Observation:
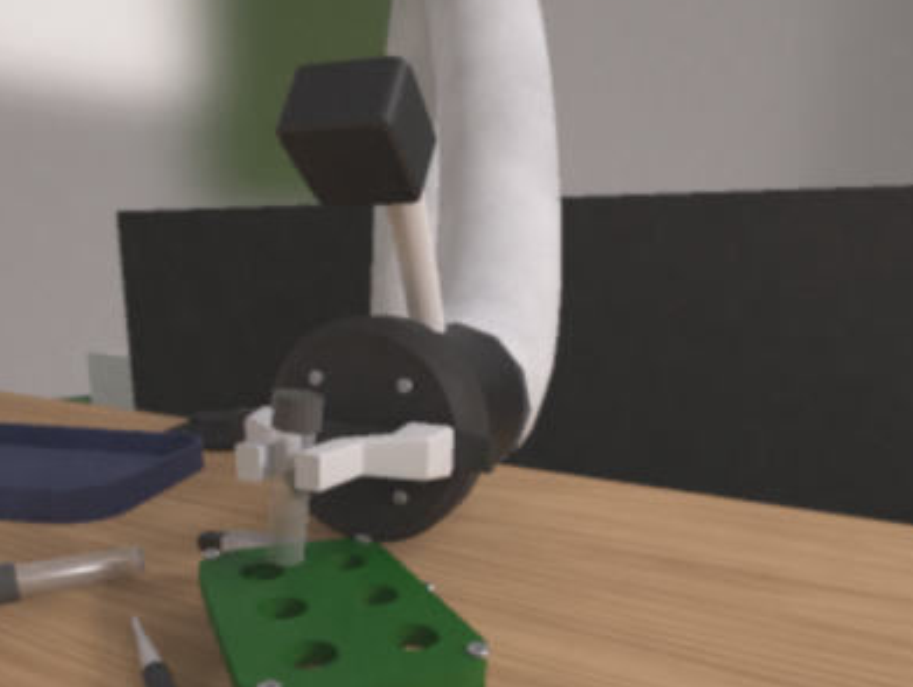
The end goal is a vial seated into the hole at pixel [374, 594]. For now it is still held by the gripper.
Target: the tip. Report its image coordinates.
(284, 558)

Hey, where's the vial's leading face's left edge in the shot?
(267, 557)

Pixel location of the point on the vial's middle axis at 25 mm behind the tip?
(290, 483)

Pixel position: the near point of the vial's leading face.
(283, 565)

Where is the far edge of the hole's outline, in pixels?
(373, 584)

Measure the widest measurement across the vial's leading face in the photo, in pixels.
33

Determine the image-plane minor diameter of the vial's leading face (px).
14

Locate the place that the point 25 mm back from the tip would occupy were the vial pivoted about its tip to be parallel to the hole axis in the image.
(282, 481)

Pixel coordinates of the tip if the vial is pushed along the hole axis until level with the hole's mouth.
(284, 571)

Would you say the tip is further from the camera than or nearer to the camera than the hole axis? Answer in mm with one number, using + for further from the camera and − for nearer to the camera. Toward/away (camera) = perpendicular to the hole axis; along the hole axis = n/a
18.5

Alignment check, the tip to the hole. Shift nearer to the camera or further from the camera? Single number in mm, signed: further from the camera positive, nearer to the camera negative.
-18.5

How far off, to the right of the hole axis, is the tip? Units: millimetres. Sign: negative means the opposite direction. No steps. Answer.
-27.3

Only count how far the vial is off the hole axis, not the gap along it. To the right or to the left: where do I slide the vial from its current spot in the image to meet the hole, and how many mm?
To the right, 27.3 mm

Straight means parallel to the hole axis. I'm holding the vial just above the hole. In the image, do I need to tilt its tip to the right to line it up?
Yes

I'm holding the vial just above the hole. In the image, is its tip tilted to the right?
No
